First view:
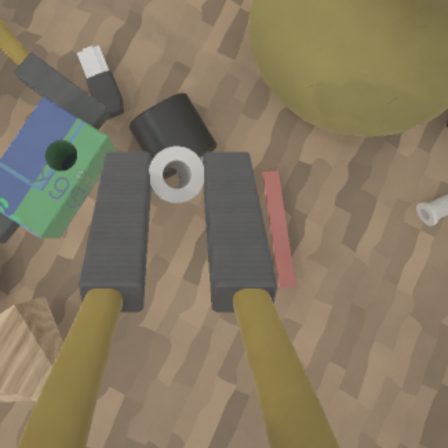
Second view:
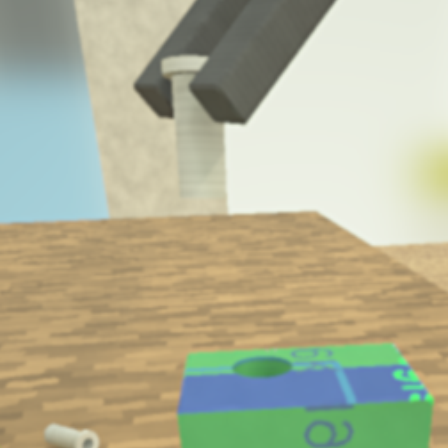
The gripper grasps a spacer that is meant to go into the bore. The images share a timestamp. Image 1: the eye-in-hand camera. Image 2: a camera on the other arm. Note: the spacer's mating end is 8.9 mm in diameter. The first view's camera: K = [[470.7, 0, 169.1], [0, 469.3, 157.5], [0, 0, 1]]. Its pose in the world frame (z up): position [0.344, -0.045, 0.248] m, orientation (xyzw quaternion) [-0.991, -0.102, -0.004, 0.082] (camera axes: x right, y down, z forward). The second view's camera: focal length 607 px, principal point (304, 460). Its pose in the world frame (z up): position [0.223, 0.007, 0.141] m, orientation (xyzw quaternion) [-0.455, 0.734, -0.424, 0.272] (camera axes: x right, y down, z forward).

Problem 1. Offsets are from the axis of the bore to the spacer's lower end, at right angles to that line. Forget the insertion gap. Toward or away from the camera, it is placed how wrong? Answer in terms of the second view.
Too far away from the camera

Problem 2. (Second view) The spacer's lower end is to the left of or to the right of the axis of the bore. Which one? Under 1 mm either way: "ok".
Left

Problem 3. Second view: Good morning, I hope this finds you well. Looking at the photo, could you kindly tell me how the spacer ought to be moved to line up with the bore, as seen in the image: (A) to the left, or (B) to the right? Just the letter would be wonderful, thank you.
B

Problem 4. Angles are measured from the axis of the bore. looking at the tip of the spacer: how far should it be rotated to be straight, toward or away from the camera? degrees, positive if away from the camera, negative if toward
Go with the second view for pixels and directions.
+6°

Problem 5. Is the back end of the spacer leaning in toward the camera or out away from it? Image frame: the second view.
away
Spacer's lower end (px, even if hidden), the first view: (168, 178)
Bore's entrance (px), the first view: (61, 155)
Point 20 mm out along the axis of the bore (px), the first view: (45, 142)
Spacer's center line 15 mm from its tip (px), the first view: (173, 175)
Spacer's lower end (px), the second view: (203, 198)
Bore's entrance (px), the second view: (262, 366)
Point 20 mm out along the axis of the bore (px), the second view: (256, 237)
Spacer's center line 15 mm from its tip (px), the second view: (198, 107)
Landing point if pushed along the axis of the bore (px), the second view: (213, 313)
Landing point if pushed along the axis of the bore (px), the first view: (166, 187)
